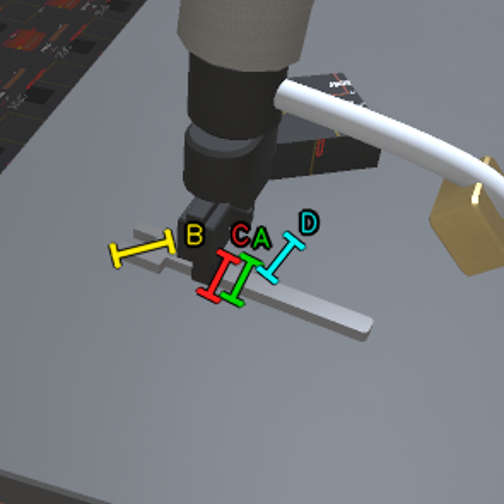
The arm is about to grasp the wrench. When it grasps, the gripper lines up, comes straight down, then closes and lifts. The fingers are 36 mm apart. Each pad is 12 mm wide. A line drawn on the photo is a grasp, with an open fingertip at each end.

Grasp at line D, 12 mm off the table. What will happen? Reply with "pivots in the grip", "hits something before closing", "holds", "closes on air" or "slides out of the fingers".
closes on air
